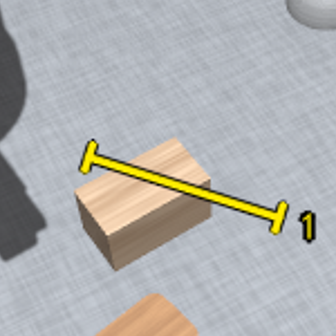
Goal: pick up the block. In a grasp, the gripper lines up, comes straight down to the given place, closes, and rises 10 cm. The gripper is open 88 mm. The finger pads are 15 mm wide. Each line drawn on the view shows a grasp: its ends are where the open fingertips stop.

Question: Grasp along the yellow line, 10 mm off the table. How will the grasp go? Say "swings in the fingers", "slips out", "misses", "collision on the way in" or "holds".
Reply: holds
